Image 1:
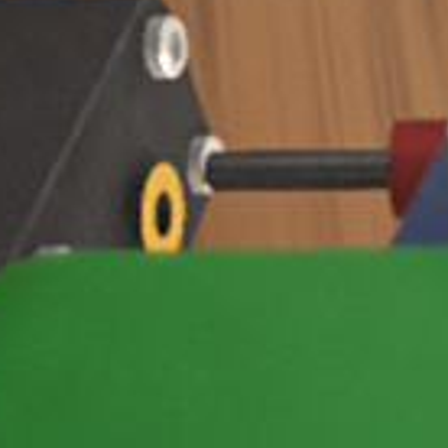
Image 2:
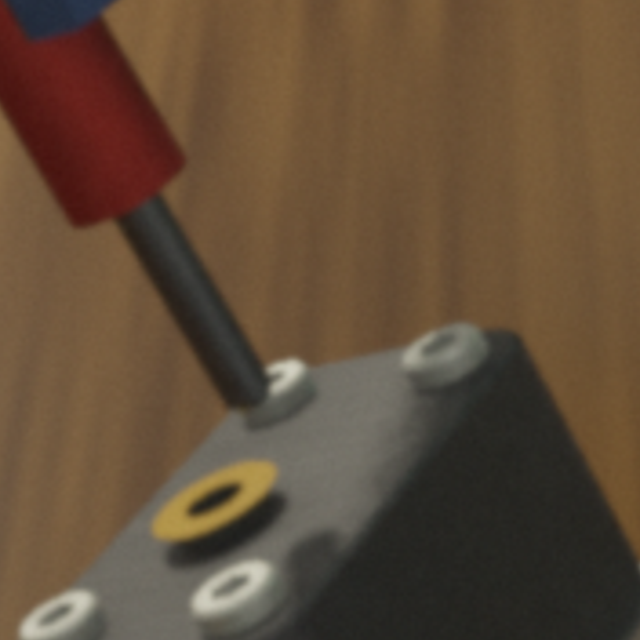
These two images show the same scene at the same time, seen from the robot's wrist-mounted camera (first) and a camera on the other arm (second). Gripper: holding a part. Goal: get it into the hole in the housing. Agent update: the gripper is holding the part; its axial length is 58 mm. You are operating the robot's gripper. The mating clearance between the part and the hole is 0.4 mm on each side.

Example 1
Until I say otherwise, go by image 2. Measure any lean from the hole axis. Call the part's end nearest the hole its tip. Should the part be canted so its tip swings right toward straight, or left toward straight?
Left
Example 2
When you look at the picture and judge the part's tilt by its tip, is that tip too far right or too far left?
The tip is too far right.
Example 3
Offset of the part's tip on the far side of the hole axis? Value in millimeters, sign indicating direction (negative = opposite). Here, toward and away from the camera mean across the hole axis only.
-3.9
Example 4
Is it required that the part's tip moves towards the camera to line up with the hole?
No
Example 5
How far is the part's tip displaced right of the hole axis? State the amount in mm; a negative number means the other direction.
6.0
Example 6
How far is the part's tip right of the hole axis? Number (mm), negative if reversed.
6.0
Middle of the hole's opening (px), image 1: (163, 214)
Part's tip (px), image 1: (207, 171)
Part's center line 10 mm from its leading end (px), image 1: (313, 170)
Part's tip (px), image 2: (253, 401)
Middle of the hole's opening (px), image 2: (214, 500)
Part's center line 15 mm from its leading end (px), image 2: (149, 226)
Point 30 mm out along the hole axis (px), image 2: (19, 148)
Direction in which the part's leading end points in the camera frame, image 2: [0.51, 0.84, 0.18]
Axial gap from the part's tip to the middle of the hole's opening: 6.5 mm
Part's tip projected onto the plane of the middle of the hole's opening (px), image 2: (295, 477)
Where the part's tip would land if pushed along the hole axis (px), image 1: (139, 171)
